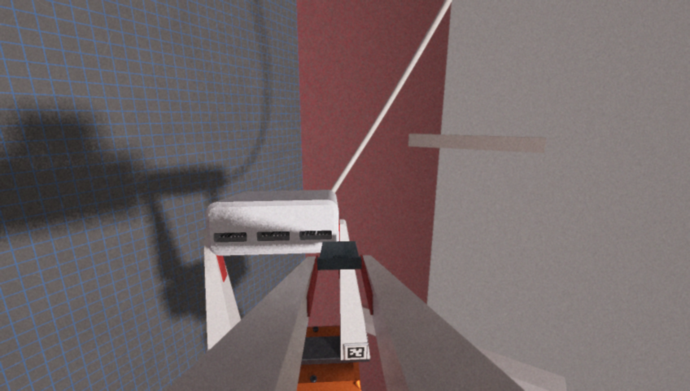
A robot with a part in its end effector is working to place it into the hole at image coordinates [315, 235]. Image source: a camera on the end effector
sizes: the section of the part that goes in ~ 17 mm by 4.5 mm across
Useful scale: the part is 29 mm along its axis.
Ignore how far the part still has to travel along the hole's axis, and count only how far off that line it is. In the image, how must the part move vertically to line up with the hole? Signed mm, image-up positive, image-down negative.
+3 mm
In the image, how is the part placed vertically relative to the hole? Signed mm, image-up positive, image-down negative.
-3 mm
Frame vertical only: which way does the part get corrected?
Toward the top
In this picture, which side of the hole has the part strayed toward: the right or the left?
It has strayed toward the right.
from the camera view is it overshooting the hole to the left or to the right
to the right
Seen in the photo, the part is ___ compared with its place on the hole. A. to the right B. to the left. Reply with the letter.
A
